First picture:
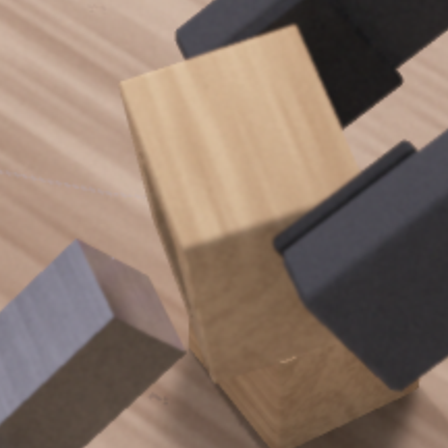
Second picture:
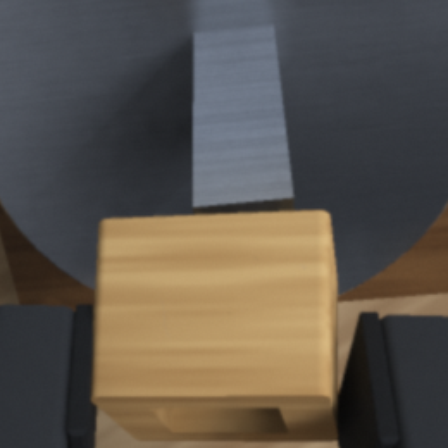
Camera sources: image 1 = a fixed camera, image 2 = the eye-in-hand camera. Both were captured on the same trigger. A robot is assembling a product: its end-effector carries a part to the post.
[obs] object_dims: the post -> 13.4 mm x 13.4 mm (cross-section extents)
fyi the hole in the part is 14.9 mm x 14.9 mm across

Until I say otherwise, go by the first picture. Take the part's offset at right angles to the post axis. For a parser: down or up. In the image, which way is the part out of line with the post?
up
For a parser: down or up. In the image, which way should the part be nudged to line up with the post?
down
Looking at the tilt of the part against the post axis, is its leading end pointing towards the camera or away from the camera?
towards
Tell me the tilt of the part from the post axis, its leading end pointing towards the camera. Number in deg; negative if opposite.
22
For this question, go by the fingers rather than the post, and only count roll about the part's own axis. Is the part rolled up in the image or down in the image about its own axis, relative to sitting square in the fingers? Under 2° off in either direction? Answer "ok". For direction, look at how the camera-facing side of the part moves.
down
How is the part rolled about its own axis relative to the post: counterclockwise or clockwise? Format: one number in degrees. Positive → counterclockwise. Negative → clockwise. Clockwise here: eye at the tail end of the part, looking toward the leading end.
3
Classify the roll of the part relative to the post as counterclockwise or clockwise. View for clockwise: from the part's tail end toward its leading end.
counterclockwise
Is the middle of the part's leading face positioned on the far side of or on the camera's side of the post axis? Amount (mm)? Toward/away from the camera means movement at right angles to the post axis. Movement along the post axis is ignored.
camera's side, 6.1 mm
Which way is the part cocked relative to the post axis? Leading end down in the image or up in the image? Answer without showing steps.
up
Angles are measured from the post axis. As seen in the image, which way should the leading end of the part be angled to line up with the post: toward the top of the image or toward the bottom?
bottom
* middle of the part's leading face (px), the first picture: [166, 234]
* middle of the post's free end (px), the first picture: [131, 295]
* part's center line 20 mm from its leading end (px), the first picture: [330, 180]
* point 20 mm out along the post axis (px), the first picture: [249, 184]
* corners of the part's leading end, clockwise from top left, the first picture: [116, 78], [182, 253], [215, 388], [151, 217]
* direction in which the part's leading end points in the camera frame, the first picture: [-0.95, 0.31, -0.02]
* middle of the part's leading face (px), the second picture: [226, 254]
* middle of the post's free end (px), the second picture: [246, 243]
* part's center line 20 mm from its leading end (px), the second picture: [222, 410]
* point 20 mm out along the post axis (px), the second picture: [251, 340]
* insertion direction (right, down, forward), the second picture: [0.03, -0.68, 0.74]
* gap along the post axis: 10.4 mm
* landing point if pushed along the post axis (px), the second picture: [224, 207]
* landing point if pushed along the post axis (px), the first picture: [104, 292]
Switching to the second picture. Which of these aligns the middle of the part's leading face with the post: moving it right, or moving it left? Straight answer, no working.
right
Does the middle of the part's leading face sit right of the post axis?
no
